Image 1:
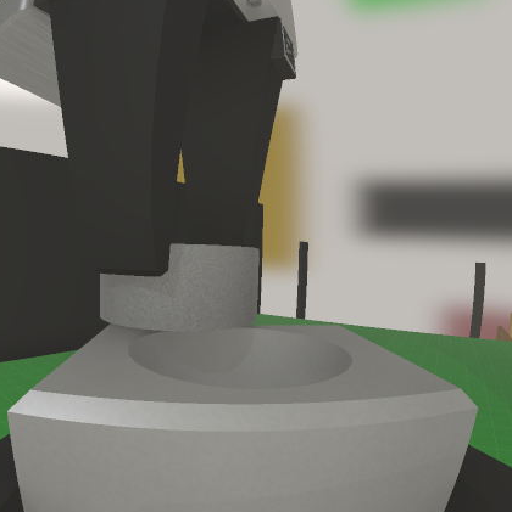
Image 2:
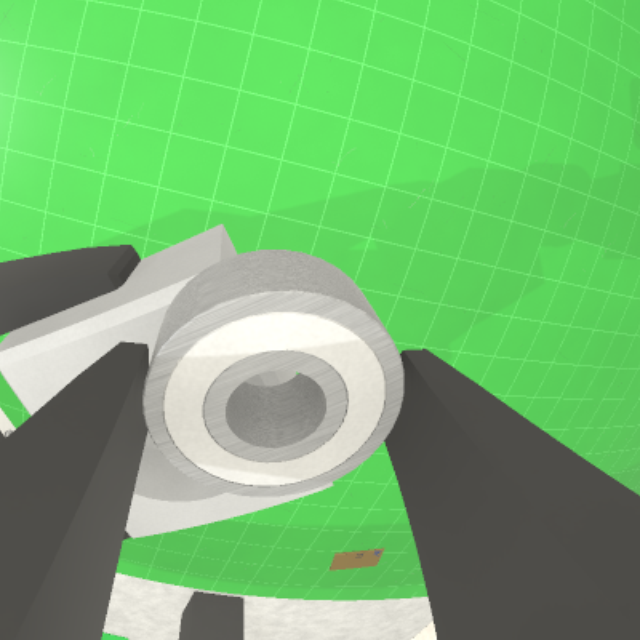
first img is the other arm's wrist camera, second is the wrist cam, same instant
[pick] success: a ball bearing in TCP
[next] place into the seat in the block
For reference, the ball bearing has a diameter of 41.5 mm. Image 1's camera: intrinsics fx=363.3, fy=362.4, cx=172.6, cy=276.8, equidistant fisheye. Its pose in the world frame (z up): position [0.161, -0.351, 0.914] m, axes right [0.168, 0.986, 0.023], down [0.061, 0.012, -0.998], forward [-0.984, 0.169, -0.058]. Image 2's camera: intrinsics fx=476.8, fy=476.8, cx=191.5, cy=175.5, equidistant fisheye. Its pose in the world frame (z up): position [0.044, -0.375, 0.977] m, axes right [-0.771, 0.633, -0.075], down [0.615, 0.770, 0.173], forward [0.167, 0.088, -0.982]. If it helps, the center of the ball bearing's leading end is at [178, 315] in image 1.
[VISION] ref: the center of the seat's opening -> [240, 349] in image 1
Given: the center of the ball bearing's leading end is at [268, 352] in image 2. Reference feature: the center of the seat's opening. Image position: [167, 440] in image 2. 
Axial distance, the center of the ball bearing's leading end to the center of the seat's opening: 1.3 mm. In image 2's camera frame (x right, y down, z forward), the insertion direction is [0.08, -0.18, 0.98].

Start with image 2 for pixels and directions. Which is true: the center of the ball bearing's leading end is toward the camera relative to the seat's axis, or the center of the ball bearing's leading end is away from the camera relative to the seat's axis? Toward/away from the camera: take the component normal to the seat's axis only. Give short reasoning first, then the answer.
Image 2: leading end at [268, 352], seat at [167, 440]
Image 1: leading end at [178, 315], seat at [240, 349]
Let g be the gap along the axis, d the offset away from image 2's camera, and s the offset to the right in image 2
s ≈ 19.0 mm
In image 2 it looks -19.2 mm out along the axis: 0.68 g + 0.73 d - 0.1 s = -19.2
In image 1 it looks 8.0 mm out along the axis: 0.97 g - 0.09 d + 0.24 s = 8.0
Solving: g = 1.2 mm, d = -24.9 mm
Answer: toward
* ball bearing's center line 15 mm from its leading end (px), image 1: [179, 259]
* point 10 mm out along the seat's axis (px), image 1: [243, 297]
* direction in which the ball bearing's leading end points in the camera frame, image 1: [-0.02, 1.00, 0.05]
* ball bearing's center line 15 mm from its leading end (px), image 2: [274, 399]
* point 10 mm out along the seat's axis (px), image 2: [161, 471]
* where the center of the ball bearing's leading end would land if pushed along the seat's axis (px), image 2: [267, 349]
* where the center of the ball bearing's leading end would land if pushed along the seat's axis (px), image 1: [177, 320]
